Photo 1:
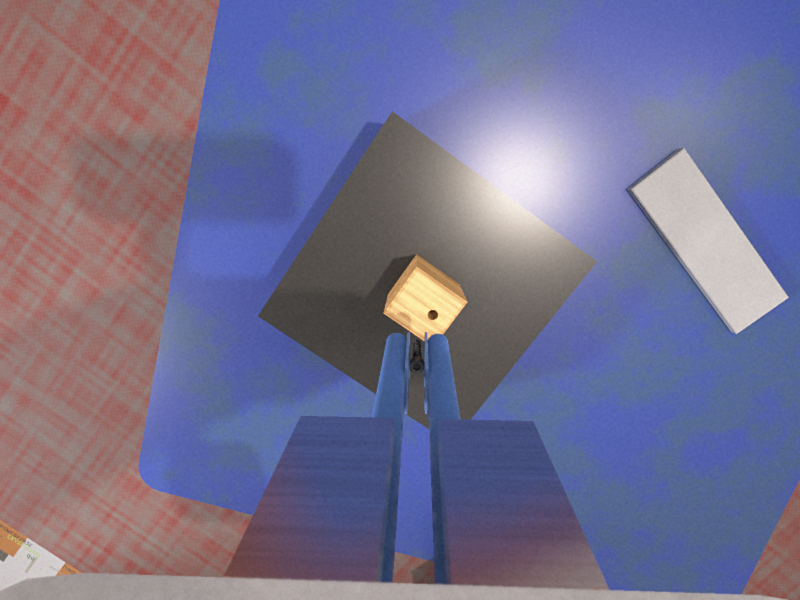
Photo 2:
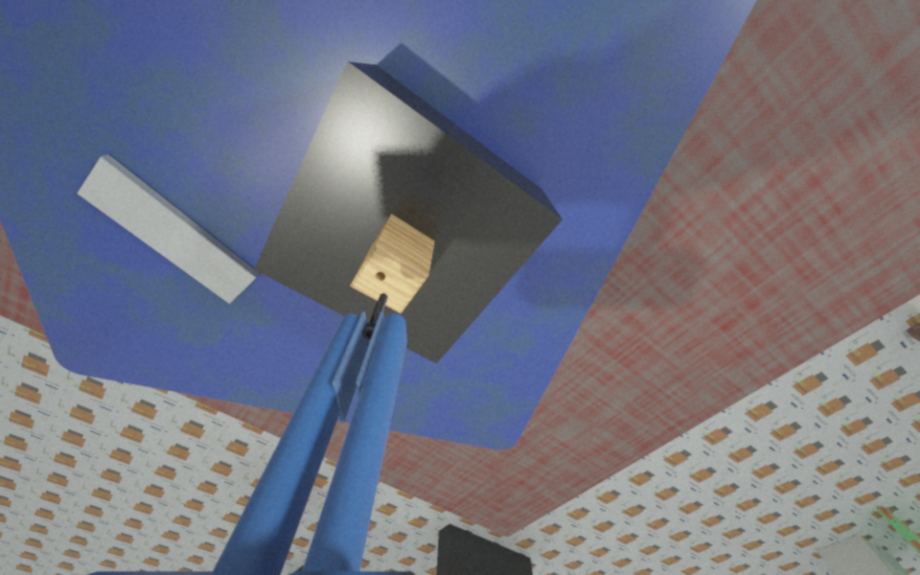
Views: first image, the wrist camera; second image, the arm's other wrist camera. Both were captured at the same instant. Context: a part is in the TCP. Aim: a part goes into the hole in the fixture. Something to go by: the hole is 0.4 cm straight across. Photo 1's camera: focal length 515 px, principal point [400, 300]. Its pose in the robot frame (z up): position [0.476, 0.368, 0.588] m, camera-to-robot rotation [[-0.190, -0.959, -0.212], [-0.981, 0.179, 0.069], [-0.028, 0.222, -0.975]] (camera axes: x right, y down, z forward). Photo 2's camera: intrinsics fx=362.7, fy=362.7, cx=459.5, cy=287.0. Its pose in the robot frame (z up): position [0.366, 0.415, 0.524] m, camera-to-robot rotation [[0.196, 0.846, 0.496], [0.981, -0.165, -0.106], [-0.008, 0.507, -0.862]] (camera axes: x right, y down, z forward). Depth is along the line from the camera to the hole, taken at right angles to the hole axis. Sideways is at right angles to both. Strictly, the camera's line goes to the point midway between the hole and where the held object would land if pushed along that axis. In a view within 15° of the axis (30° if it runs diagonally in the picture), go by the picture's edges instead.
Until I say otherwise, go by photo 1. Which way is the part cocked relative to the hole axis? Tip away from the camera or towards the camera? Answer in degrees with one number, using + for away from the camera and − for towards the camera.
-1
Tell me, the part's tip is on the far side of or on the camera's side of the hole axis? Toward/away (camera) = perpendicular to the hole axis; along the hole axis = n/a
Far side
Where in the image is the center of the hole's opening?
[432, 315]
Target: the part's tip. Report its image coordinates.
[417, 343]
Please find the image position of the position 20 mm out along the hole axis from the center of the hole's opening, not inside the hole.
[434, 329]
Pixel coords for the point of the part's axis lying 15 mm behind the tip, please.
[416, 359]
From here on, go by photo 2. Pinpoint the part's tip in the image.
[383, 296]
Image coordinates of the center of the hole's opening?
[380, 276]
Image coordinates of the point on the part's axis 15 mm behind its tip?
[374, 321]
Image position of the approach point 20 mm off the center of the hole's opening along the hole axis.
[368, 304]
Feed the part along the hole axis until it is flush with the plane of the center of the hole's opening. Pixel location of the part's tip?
[394, 266]
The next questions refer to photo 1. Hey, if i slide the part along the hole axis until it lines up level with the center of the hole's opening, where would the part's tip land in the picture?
[416, 326]
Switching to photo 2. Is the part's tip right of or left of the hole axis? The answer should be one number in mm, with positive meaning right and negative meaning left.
+4
